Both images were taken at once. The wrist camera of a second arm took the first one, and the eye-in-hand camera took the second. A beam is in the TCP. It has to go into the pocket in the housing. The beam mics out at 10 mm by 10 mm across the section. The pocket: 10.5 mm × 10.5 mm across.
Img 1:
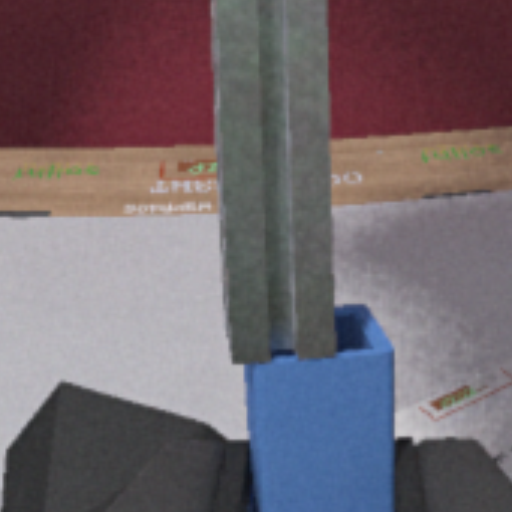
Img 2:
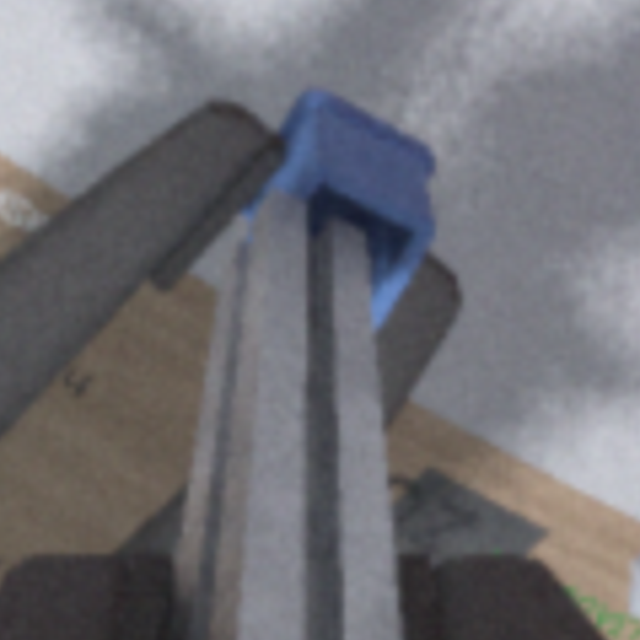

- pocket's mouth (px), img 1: (313, 331)
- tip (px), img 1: (277, 341)
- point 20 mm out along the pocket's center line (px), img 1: (308, 147)
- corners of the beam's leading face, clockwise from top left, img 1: (224, 326), (318, 319), (335, 356), (232, 364)
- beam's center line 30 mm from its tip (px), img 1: (267, 49)
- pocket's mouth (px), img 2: (340, 253)
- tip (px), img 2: (293, 252)
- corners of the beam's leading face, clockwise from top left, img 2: (273, 185), (365, 234), (313, 316), (222, 269)
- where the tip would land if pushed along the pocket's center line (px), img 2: (293, 251)
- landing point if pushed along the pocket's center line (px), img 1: (277, 342)
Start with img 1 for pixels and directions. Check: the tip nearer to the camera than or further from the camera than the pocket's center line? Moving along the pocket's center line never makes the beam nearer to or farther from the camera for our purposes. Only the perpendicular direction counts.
nearer
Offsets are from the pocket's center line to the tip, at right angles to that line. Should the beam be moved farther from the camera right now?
Yes
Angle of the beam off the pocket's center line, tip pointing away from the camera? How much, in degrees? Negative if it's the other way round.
0
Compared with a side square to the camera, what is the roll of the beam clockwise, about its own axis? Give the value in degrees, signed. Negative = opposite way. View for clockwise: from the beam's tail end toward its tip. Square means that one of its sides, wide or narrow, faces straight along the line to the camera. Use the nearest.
-6
